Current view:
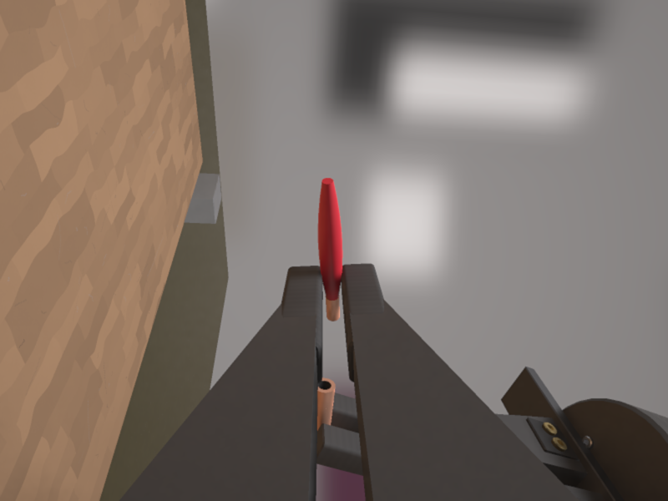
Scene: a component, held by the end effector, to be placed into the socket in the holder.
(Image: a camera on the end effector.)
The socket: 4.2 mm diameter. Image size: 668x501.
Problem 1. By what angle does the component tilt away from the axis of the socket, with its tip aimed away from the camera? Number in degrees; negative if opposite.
17

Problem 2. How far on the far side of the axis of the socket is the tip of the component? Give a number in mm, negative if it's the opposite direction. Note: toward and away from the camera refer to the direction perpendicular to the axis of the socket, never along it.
-2.4

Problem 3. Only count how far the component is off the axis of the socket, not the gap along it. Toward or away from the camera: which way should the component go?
Away from the camera

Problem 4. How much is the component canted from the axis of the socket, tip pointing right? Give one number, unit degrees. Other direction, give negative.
6
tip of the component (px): (333, 316)
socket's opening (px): (324, 385)
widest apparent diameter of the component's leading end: 13 px
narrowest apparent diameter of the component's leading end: 10 px
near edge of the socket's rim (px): (324, 389)
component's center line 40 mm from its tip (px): (328, 201)
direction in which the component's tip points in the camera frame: [0.03, 0.76, 0.65]
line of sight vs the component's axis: 41°
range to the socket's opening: 15.3 cm
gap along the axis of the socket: 27.1 mm
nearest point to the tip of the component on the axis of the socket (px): (332, 311)
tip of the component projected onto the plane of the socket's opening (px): (324, 390)
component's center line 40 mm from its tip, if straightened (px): (348, 181)
